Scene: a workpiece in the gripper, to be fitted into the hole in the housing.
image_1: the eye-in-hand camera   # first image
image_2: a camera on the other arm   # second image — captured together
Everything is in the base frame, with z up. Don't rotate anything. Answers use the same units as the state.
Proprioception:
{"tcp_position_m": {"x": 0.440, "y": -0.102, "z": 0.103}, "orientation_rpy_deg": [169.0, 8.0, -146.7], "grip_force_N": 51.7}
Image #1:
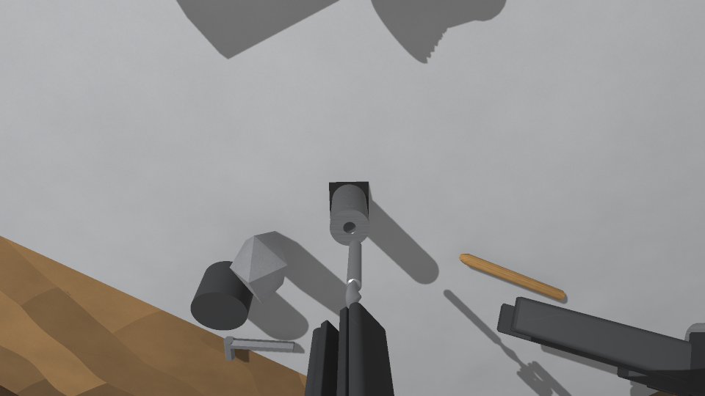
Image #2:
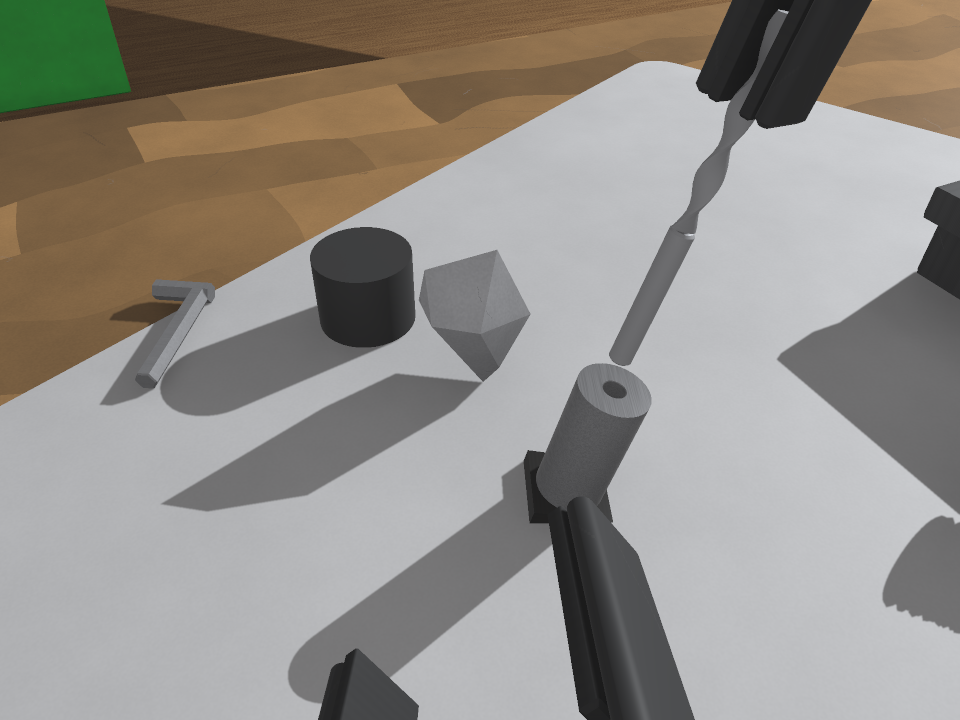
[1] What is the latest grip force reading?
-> 51.7 N
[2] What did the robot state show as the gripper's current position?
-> {"x": 0.440, "y": -0.102, "z": 0.103}
